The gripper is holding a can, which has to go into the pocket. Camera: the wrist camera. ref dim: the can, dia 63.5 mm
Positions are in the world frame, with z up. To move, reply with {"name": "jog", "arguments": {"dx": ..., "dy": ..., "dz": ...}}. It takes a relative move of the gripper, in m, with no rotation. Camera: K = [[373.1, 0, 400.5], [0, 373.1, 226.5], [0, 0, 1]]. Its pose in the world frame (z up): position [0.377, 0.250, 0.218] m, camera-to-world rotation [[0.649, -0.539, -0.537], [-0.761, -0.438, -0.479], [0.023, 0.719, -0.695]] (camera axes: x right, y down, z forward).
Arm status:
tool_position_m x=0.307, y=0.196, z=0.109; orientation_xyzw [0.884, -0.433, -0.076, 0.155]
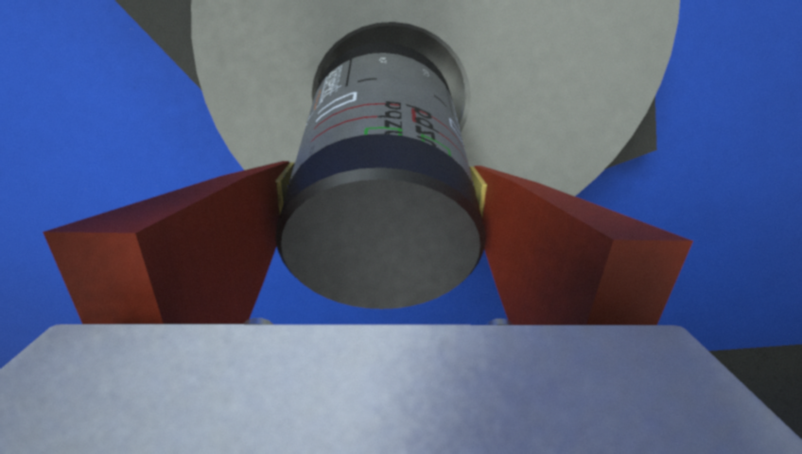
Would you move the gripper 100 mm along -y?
{"name": "jog", "arguments": {"dx": 0.000, "dy": -0.100, "dz": 0.000}}
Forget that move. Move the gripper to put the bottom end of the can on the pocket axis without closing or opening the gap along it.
{"name": "jog", "arguments": {"dx": 0.001, "dy": -0.004, "dz": 0.000}}
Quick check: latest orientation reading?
[0.884, -0.433, -0.076, 0.155]
